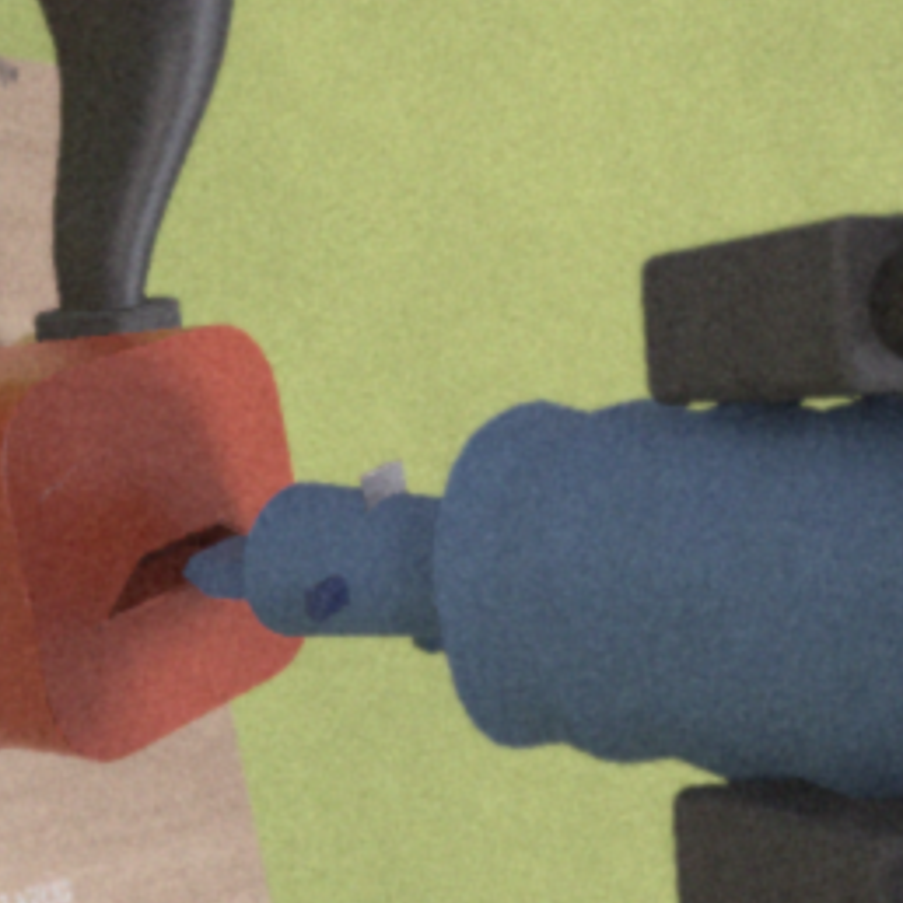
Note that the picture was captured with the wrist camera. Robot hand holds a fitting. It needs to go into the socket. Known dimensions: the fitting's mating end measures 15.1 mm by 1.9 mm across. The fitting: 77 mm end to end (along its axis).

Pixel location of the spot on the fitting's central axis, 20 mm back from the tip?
(430, 566)
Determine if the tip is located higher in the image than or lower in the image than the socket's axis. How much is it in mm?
1 mm higher
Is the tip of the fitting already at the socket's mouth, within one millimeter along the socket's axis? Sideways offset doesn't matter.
yes
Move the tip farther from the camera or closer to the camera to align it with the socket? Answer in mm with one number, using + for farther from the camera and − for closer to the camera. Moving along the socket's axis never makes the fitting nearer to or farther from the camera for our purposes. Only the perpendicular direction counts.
-3
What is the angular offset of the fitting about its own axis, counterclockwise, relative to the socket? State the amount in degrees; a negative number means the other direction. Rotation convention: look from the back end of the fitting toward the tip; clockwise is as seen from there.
2
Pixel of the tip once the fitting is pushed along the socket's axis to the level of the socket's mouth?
(209, 552)
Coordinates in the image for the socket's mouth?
(188, 560)
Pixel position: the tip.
(212, 552)
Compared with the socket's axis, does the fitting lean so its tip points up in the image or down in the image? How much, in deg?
2 degrees up
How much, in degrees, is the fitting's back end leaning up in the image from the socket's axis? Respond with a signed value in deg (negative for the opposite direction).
-2
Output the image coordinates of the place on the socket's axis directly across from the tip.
(191, 561)
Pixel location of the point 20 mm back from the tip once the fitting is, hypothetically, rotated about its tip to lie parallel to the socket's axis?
(428, 558)
